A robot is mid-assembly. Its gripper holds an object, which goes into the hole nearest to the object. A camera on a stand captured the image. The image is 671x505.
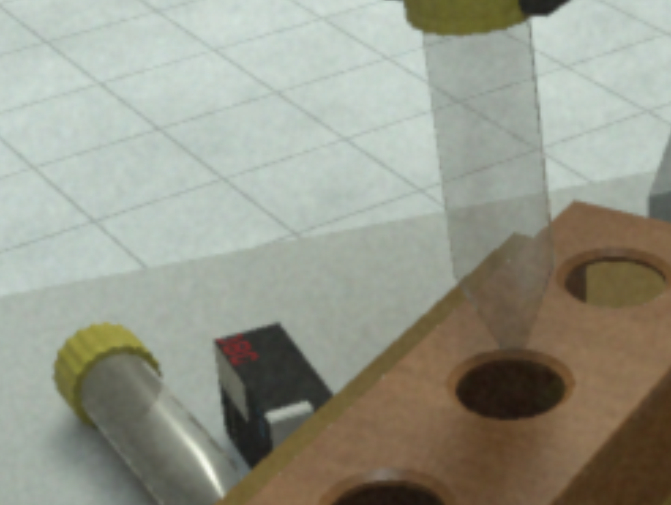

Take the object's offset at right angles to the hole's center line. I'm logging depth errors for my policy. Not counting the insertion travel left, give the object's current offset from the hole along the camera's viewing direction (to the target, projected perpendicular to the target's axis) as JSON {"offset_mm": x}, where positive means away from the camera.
{"offset_mm": 3}

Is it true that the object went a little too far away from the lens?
Yes

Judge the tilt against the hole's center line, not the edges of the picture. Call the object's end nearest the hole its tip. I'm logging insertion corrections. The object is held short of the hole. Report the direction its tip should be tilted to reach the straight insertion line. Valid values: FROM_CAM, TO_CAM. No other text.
FROM_CAM

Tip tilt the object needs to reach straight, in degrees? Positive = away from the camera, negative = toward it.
+3°

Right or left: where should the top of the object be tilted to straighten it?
right

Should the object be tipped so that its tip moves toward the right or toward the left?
Its tip should move toward the left.
